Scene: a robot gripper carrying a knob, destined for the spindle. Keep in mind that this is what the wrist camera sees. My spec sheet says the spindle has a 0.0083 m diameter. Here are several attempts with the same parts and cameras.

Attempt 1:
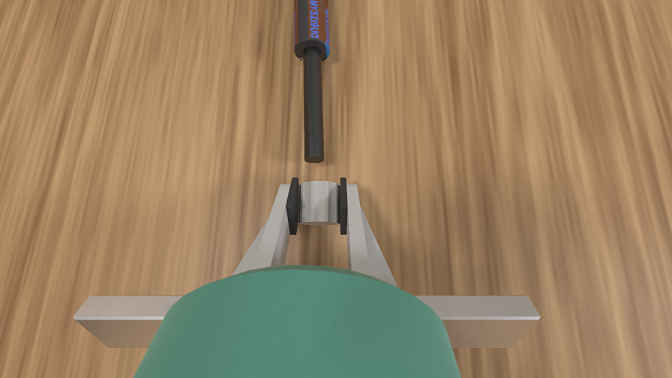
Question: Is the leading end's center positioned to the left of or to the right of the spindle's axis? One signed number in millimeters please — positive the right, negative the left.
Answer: 1.9
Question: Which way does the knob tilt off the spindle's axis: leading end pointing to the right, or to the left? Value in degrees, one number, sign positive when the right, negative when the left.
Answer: 2
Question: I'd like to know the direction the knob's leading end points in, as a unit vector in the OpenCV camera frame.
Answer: [0.00, -0.98, 0.22]

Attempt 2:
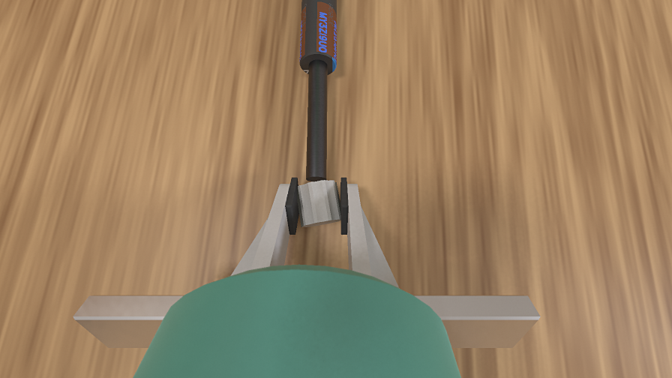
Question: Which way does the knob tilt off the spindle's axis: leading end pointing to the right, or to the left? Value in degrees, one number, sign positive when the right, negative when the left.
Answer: -10
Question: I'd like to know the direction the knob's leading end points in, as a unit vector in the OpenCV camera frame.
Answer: [-0.18, -0.97, 0.19]

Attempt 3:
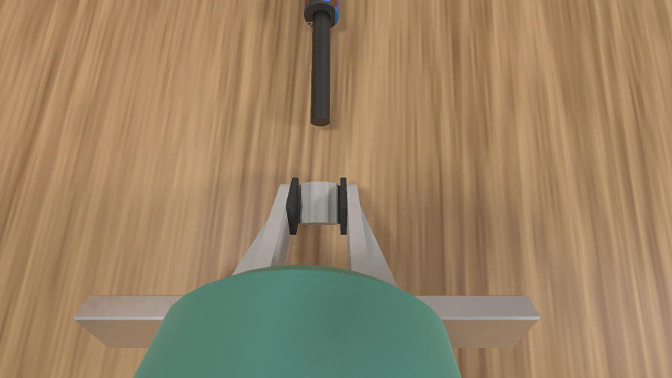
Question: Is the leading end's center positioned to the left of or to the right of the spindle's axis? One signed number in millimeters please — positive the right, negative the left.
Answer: 0.0
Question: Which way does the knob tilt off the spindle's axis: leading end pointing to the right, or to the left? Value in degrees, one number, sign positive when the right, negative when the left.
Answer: 0
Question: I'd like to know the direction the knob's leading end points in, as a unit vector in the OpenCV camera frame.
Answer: [0.00, -0.98, 0.19]

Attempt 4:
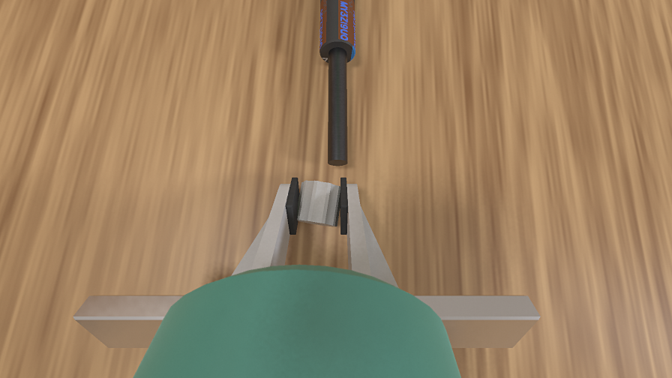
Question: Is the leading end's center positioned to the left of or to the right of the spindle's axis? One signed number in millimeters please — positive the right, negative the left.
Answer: -6.2
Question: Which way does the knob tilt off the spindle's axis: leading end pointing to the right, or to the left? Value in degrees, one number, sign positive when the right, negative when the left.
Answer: 9
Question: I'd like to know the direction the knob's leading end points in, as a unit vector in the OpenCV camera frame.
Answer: [0.15, -0.97, 0.19]

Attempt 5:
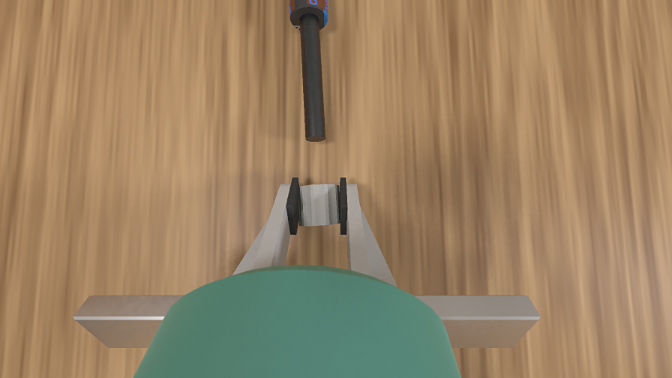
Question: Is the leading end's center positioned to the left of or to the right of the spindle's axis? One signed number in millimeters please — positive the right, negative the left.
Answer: 0.0
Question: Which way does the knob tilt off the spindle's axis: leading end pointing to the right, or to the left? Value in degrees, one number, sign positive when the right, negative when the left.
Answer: 0
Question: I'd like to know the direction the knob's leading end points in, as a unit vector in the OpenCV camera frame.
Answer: [-0.06, -0.99, 0.09]

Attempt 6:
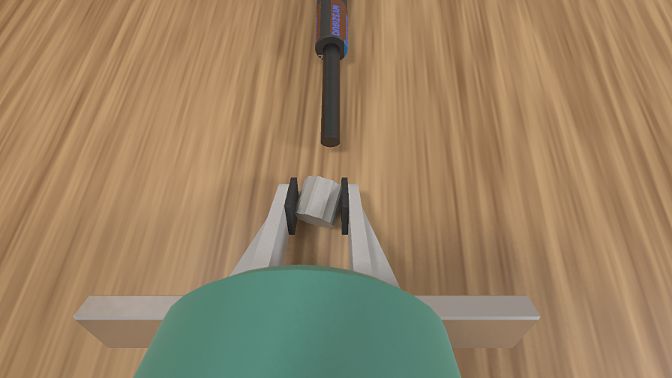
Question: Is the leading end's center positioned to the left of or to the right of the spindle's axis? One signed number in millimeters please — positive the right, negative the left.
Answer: -2.0
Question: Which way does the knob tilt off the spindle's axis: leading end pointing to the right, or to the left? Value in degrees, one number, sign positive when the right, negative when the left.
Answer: 16
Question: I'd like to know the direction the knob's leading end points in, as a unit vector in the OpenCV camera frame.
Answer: [0.27, -0.91, 0.32]

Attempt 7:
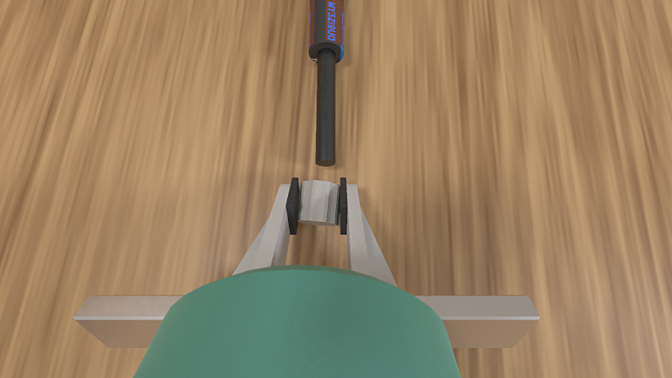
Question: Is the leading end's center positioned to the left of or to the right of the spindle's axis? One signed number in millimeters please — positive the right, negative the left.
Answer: -1.6
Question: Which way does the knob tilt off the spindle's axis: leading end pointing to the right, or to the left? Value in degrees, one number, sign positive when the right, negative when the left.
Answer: 5
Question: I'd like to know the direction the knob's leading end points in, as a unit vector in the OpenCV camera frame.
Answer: [0.09, -0.97, 0.23]

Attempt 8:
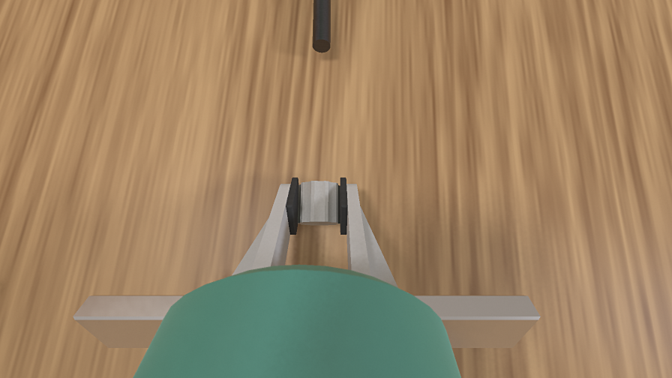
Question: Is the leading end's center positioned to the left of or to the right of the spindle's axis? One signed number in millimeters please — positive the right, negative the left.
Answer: 0.0
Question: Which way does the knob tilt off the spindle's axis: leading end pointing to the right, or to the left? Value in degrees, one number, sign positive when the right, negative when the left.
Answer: 0
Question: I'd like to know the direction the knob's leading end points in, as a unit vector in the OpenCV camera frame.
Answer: [0.00, -0.98, 0.22]
